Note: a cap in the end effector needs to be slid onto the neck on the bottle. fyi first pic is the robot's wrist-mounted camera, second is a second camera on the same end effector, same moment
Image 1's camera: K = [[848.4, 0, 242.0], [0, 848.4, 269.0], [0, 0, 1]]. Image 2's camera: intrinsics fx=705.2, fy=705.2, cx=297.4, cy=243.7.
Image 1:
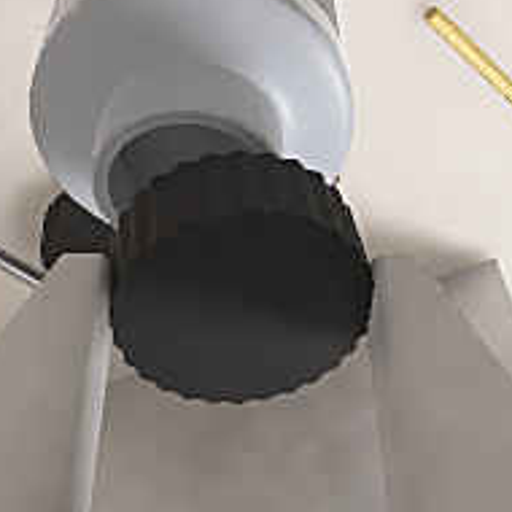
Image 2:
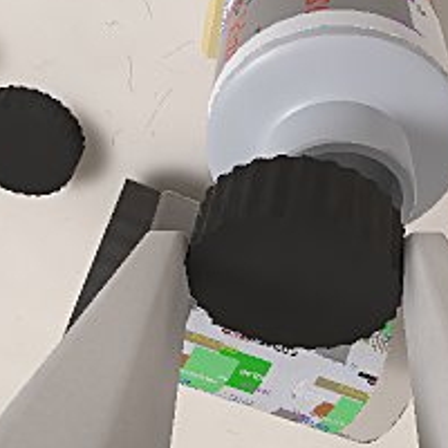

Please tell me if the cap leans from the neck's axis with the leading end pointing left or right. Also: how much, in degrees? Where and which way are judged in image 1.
6.4° left

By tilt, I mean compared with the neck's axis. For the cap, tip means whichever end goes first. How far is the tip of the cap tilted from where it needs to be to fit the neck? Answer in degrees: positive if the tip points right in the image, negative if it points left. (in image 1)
-6.4°

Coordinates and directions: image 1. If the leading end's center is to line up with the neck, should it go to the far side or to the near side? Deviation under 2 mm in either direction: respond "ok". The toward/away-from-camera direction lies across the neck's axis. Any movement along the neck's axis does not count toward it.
near side

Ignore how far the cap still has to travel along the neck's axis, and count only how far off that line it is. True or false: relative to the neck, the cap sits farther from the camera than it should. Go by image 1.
True

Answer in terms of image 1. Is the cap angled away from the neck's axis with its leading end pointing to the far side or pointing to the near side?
far side

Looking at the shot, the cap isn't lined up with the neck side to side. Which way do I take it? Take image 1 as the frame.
Left

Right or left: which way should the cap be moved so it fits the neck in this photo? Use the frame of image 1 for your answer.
left
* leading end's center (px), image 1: (234, 254)
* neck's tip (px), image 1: (188, 189)
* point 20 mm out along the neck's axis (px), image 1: (181, 285)
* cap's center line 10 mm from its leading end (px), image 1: (241, 301)
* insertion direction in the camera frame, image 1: [0.00, -0.71, 0.70]
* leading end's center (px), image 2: (300, 231)
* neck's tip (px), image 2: (338, 203)
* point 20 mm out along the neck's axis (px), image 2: (342, 282)
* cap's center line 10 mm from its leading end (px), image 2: (294, 276)
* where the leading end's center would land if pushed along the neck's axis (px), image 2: (300, 190)
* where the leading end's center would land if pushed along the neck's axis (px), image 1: (234, 205)
